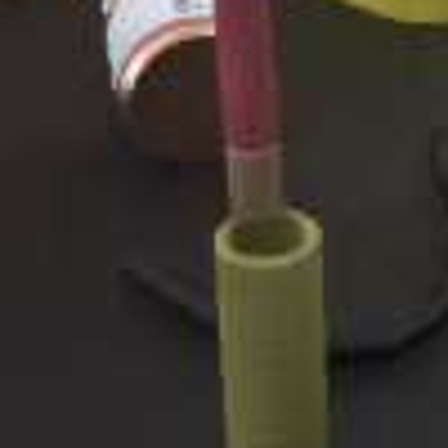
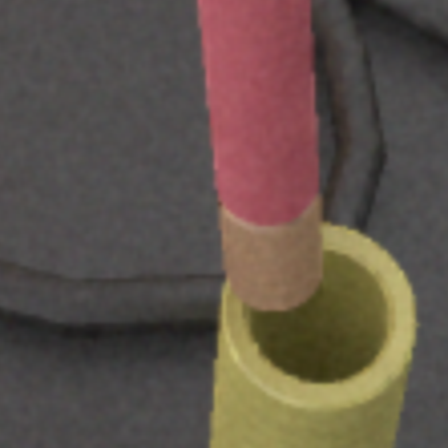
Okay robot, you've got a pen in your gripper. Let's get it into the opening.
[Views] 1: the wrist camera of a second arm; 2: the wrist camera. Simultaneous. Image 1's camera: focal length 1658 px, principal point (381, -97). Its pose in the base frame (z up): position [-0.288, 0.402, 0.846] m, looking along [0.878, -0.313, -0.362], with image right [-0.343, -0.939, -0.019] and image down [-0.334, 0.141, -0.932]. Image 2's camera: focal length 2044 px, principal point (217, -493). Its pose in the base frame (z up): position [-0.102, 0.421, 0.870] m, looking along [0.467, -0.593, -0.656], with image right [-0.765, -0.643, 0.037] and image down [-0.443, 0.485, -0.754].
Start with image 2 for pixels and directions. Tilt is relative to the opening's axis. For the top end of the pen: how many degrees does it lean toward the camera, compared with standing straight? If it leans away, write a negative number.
-4°
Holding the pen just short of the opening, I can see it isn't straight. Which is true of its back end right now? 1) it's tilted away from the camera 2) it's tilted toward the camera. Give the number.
1
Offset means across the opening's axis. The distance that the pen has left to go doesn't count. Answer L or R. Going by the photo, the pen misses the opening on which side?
L
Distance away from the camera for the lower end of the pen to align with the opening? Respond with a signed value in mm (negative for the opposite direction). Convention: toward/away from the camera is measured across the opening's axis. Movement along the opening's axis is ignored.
-2.7
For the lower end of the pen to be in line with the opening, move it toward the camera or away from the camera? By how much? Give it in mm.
Toward, 2.7 mm
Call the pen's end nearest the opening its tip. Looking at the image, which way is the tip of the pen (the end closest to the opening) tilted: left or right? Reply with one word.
right
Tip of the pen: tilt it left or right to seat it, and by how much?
Left by 6°
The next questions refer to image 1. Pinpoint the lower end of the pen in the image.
(258, 216)
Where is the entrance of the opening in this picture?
(267, 234)
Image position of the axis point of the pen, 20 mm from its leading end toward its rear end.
(249, 107)
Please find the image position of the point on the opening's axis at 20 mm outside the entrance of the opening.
(262, 130)
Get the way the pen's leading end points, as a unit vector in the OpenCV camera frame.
[0.06, 0.97, 0.24]
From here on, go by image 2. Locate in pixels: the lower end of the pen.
(274, 273)
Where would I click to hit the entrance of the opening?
(319, 311)
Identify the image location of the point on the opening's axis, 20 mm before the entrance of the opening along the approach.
(335, 194)
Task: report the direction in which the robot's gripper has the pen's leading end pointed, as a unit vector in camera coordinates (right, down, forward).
[0.06, 0.81, 0.59]
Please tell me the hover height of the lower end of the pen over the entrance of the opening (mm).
0.6 mm
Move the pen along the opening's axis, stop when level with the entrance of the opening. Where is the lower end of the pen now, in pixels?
(274, 276)
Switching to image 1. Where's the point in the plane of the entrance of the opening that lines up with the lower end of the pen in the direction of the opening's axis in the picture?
(258, 219)
